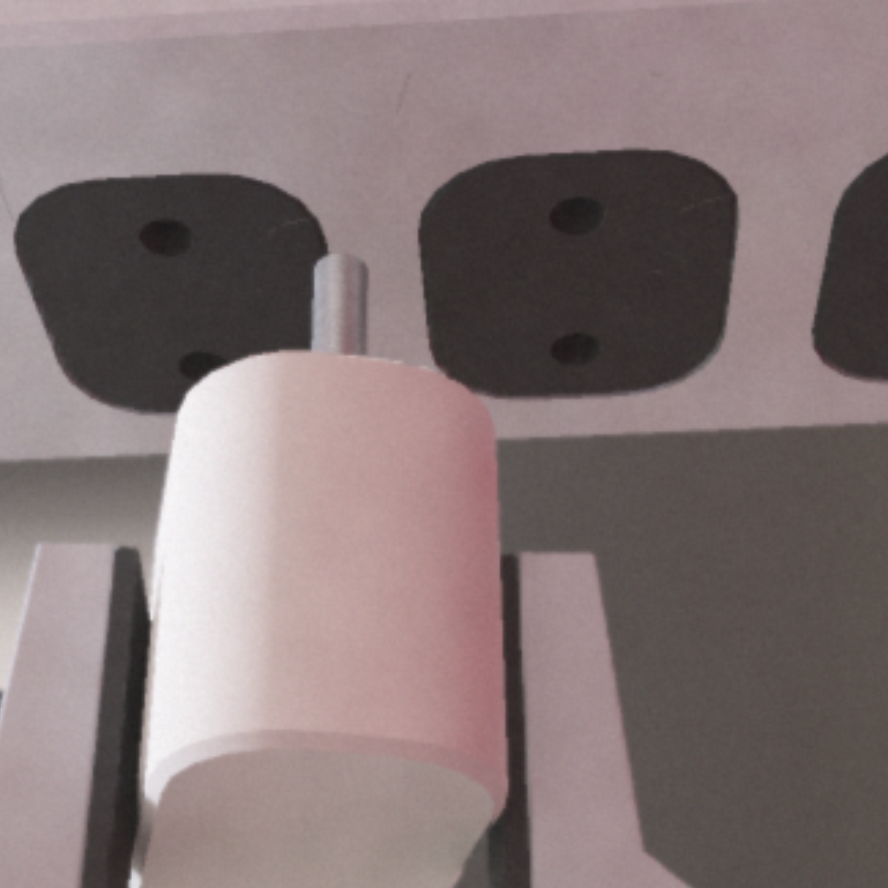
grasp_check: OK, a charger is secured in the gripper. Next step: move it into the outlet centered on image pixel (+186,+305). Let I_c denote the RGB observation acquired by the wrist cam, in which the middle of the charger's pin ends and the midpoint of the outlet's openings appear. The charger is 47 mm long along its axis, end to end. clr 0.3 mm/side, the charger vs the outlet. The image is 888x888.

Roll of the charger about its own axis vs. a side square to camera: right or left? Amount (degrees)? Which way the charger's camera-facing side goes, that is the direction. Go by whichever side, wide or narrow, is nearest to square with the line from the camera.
8 degrees right
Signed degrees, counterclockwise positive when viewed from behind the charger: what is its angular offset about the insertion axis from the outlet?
-16
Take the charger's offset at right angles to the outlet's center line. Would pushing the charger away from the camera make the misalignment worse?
No
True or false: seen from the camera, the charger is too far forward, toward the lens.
True
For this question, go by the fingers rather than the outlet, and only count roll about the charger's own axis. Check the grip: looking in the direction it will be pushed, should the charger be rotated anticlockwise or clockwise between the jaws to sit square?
It should be rotated anticlockwise between the jaws.
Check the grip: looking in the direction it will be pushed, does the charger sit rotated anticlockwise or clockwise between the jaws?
It sits rotated clockwise between the jaws.
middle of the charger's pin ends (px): [322, 337]
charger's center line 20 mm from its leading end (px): [316, 538]
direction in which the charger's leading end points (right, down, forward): [0.01, -0.84, 0.54]
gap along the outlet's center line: 11.1 mm
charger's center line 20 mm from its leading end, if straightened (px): [316, 538]
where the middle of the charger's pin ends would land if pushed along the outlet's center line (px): [325, 238]
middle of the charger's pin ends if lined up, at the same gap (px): [178, 402]
